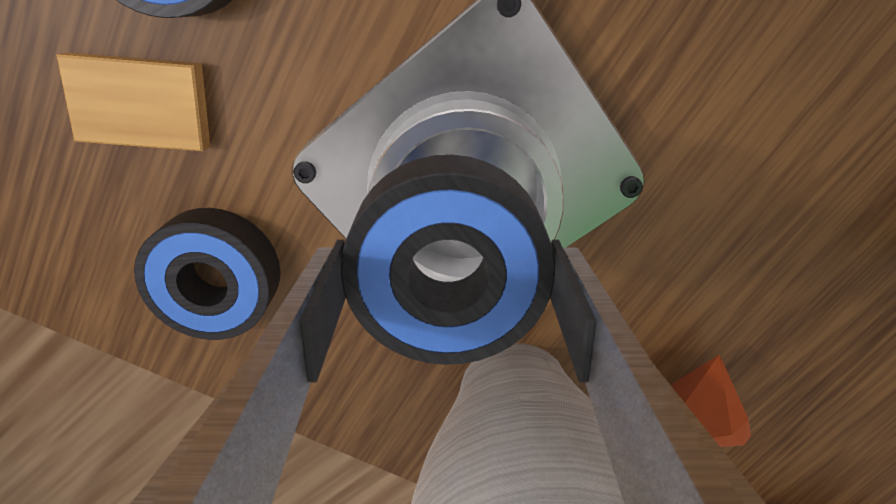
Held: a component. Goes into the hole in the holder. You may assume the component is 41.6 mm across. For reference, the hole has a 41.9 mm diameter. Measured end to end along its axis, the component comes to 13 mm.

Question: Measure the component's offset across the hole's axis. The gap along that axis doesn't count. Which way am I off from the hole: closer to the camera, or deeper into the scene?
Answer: Closer to the camera.
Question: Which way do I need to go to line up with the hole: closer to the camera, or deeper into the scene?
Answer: Deeper into the scene.
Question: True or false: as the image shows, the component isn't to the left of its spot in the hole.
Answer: False
